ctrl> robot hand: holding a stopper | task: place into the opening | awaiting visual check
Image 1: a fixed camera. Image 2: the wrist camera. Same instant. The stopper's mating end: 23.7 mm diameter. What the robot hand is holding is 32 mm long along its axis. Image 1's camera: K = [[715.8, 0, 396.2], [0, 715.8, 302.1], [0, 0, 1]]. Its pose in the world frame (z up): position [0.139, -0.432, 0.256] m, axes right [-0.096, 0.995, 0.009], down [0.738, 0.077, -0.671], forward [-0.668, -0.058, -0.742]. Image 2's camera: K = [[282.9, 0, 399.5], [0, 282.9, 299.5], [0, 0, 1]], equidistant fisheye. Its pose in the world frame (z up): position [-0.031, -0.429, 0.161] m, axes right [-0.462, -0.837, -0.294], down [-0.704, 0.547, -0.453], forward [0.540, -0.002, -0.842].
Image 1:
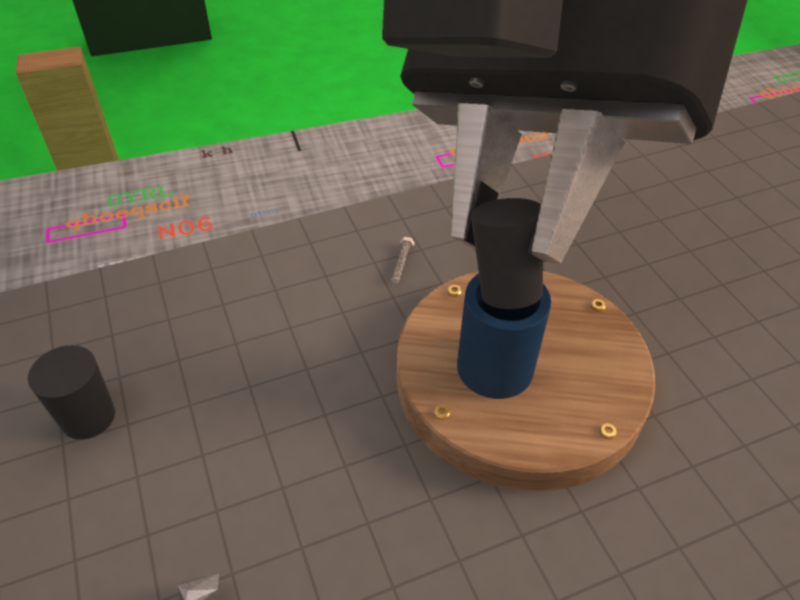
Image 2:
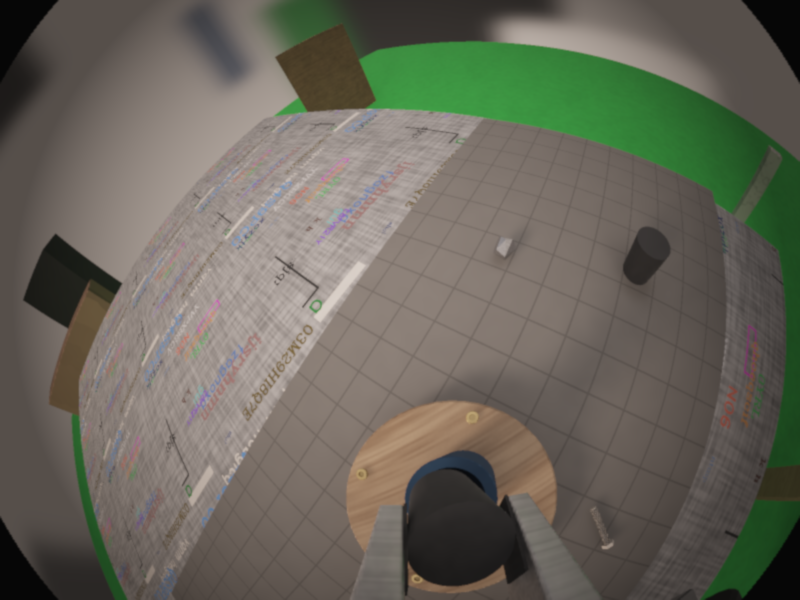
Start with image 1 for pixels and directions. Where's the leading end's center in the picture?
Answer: (512, 293)
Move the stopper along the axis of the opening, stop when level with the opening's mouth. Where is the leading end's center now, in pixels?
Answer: (510, 300)
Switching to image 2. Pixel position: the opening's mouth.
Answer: (450, 500)
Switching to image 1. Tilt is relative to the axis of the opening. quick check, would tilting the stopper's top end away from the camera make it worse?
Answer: yes
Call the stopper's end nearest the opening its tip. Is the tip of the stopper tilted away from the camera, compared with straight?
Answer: No
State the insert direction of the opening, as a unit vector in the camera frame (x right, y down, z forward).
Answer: [-0.01, 0.67, 0.74]
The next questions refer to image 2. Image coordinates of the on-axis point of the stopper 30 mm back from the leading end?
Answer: (461, 542)
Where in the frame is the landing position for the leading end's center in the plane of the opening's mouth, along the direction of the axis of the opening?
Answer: (444, 496)
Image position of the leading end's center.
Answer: (443, 499)
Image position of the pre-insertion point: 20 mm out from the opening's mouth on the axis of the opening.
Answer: (440, 515)
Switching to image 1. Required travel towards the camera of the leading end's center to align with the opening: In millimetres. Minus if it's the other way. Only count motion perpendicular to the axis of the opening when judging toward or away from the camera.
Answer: -1.9
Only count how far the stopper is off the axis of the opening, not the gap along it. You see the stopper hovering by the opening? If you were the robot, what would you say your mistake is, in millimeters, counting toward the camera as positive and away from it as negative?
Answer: +1.9 mm
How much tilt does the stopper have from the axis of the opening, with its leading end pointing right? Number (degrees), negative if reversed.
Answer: 12
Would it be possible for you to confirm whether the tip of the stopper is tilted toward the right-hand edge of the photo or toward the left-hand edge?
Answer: It is tilted toward the right-hand edge.
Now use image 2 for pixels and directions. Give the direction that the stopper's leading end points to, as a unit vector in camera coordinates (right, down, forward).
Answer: [0.00, 0.30, 0.95]
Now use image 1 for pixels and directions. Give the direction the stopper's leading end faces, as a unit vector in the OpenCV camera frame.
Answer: [0.13, 0.86, 0.49]
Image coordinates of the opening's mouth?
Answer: (508, 296)
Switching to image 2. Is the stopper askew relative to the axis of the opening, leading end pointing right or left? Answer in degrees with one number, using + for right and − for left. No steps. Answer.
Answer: -17
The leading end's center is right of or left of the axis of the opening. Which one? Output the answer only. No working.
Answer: left
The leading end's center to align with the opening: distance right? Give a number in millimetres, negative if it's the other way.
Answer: 1.8
